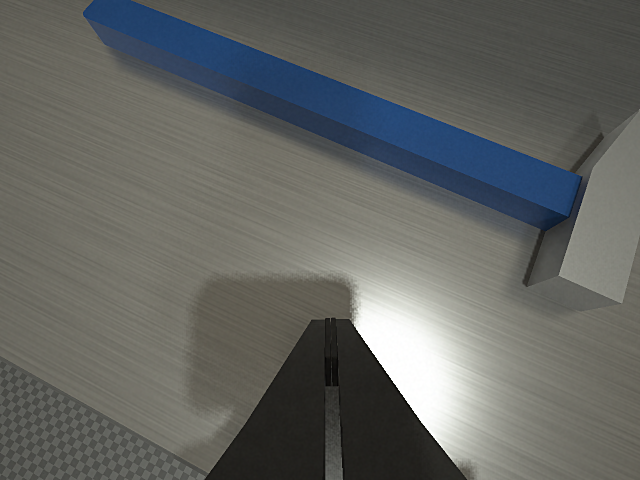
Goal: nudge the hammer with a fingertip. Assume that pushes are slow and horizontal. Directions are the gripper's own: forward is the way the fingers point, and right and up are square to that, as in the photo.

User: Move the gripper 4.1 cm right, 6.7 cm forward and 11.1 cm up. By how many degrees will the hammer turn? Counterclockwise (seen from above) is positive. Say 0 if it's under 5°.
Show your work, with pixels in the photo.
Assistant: The push goes from (330, 329) to (412, 41).
In the photo, it goes mostly up.
The center of mass is at (539, 197). Projected to the push's height, it's at (534, 201).
The push's line passes left of the center of mass.
Pushing up, left of the center of mass, turns it clockwise.
Answer: -39

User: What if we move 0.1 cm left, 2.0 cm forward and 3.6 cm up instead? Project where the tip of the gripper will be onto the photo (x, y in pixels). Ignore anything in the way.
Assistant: (325, 220)
